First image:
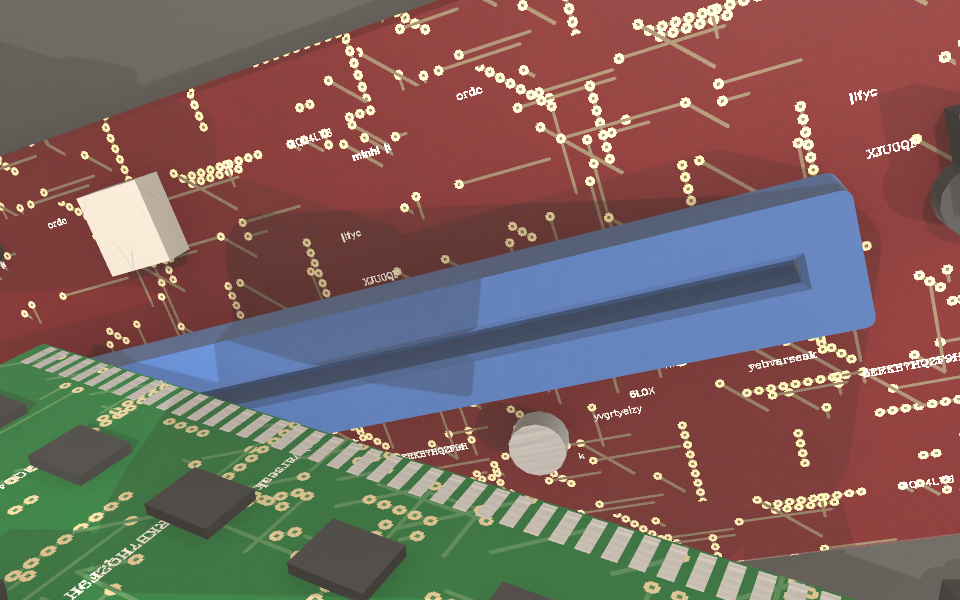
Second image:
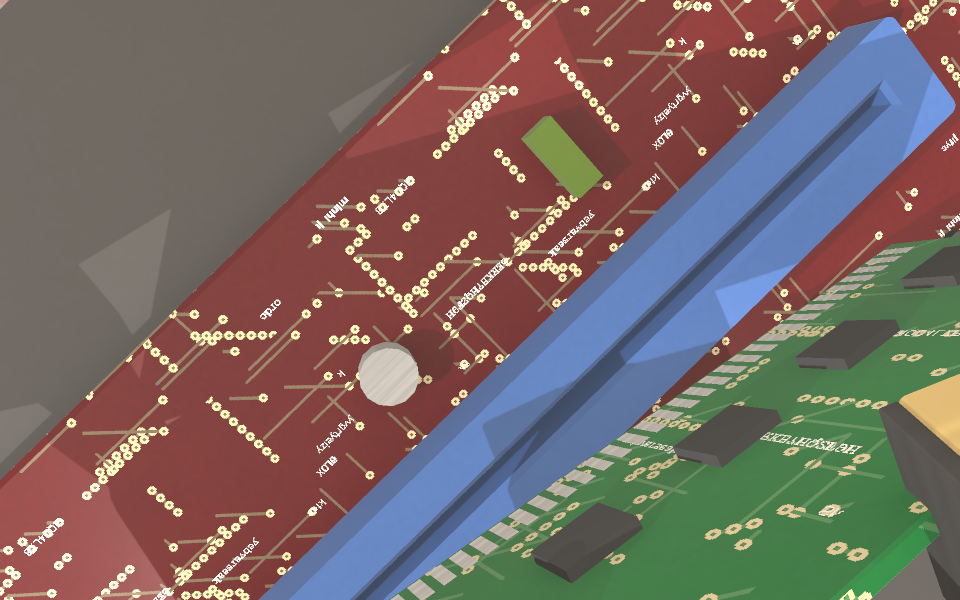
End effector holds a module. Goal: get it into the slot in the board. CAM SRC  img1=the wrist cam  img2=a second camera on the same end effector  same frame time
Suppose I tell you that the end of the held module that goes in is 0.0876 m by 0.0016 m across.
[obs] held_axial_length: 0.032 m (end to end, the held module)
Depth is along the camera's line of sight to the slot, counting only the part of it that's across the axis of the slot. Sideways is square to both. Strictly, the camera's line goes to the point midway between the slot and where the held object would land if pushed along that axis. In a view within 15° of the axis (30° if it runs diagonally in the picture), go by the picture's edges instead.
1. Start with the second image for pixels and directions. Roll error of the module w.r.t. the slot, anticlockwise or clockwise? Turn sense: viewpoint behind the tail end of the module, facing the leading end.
clockwise
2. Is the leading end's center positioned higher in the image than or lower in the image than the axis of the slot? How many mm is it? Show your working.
Leading end at (572, 479), slot at (589, 387)
Gap along the axis ≈ 16.1 mm
Pushed straight in, it lands at (529, 421)
Its miss has a component of 31.1 px toward the bottom of the picture
Scale that way ≈ 9.17 px/mm
Offset = 31.1 / 9.17 = 3.4 mm
Final answer: lower, 3.4 mm
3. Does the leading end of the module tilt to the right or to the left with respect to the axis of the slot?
left
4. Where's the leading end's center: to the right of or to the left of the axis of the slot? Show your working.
Leading end at (572, 479), slot at (589, 387)
Gap along the axis ≈ 16.1 mm
Pushed straight in, it lands at (529, 421)
Its miss has a component of 60.1 px to the left
Scale that way ≈ 9.23 px/mm
Offset = 60.1 / 9.23 = 6.5 mm
Final answer: left
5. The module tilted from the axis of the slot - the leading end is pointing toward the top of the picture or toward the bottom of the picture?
down
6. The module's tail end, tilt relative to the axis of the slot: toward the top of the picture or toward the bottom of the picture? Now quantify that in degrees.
up, 11 degrees
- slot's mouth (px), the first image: (360, 369)
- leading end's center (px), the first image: (379, 455)
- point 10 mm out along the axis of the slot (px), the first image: (324, 415)
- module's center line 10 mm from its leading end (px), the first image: (303, 525)
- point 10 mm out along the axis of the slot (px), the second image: (621, 416)
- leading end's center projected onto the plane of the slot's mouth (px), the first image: (427, 373)
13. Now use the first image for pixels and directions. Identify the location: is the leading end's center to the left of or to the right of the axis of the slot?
right
